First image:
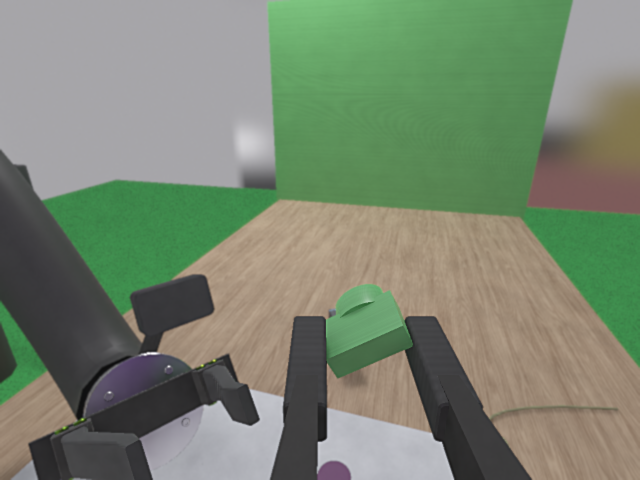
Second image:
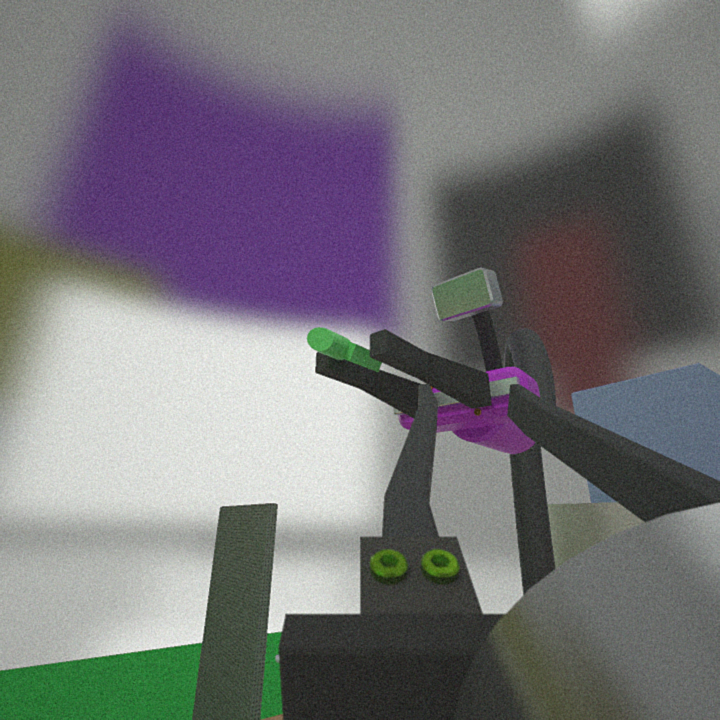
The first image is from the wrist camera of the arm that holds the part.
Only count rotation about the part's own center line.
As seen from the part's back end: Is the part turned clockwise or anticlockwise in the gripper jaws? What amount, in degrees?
Anticlockwise, 29°
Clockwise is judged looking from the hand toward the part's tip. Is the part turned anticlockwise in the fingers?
Yes
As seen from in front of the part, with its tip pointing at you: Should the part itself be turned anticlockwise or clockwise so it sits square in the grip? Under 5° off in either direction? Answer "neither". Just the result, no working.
Anticlockwise
